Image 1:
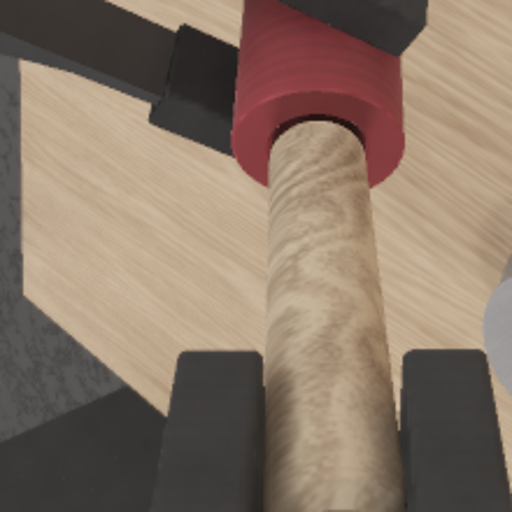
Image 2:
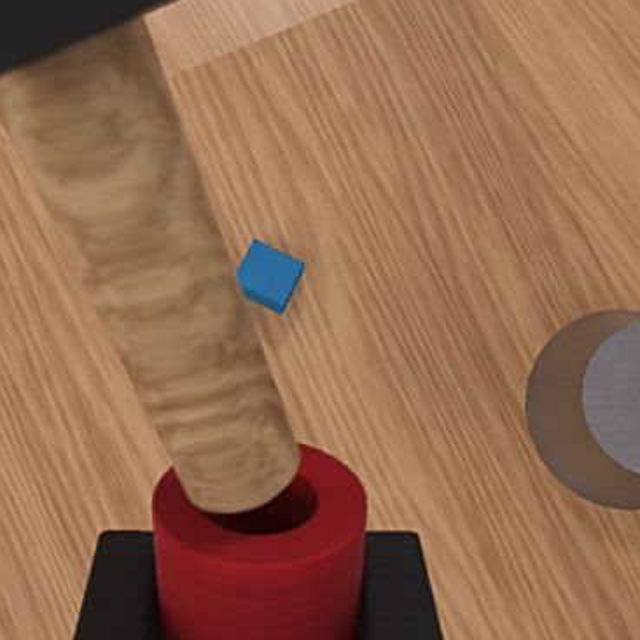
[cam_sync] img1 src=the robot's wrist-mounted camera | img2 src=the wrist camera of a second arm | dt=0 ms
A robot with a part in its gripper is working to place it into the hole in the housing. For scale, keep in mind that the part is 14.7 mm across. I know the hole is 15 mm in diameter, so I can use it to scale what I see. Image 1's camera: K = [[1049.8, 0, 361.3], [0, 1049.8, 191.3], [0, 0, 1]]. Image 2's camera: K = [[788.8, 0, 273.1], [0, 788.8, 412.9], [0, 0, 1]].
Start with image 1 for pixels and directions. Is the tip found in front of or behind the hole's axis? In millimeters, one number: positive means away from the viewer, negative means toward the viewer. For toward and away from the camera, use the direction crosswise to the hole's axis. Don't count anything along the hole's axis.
-1.9

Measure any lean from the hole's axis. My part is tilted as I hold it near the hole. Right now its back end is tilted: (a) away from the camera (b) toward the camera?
b

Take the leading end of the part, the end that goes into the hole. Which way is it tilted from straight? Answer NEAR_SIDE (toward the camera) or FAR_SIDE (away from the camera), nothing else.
FAR_SIDE
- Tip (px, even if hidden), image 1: [317, 155]
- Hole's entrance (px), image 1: [318, 148]
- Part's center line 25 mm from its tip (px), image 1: [322, 254]
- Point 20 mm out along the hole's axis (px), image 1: [315, 254]
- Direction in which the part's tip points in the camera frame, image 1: [-0.06, -0.56, 0.83]
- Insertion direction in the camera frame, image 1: [-0.01, -0.79, 0.61]
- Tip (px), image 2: [246, 479]
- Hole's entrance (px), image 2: [259, 494]
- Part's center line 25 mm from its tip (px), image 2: [174, 310]
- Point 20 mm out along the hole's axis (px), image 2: [260, 351]
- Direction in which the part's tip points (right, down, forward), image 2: [0.28, 0.76, 0.59]
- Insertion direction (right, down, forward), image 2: [-0.01, 0.86, 0.51]
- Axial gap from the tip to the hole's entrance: 2.9 mm
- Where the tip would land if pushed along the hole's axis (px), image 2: [247, 498]
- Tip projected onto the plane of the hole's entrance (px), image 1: [317, 140]

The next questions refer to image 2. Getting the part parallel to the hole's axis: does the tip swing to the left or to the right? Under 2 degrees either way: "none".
Left

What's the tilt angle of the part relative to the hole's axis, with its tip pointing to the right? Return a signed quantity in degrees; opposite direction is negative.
17
